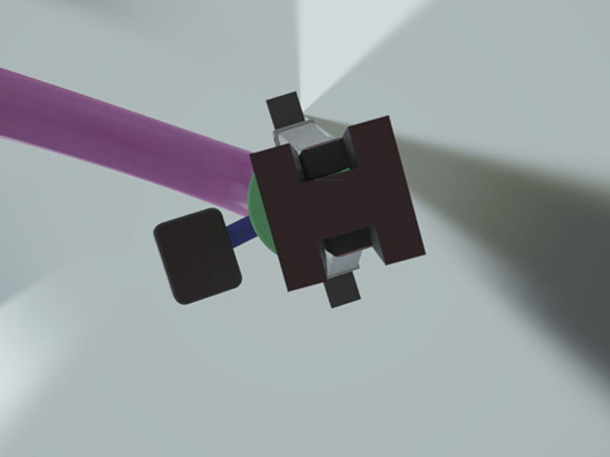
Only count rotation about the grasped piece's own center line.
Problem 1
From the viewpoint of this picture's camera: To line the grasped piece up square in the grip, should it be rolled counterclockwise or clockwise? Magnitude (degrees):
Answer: 2.0° counterclockwise
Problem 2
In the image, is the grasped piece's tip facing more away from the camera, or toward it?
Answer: Toward
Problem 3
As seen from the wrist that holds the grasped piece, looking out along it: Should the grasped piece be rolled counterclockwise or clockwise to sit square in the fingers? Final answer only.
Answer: Clockwise
